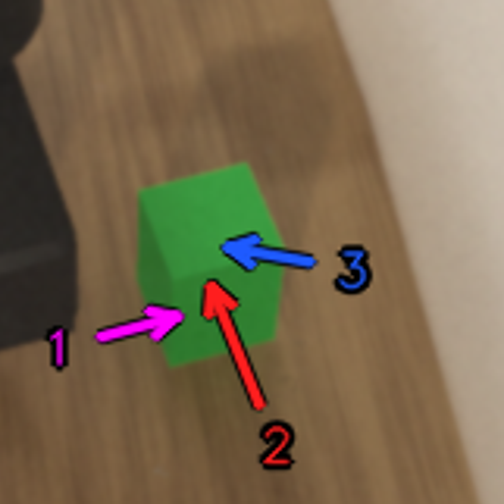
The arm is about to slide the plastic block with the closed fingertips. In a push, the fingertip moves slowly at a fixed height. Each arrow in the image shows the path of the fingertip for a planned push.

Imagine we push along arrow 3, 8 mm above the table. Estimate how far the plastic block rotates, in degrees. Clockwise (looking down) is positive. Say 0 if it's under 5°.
-19
